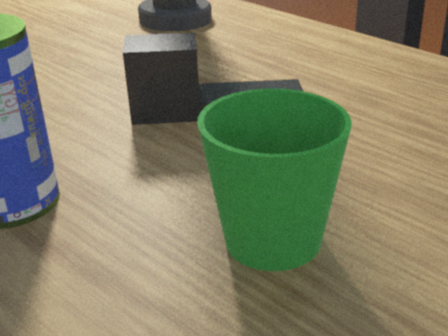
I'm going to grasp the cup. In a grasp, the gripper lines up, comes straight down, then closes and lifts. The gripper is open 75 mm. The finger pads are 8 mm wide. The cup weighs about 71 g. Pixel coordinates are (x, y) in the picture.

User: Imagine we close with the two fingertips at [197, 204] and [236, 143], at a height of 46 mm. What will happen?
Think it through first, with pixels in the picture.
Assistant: Way in: clear.
The fingers overlap it by 39 mm from their tips.
They meet a corner or a slope.
That's too steep for friction to hold.
Answer: It slips out as the fingers close.
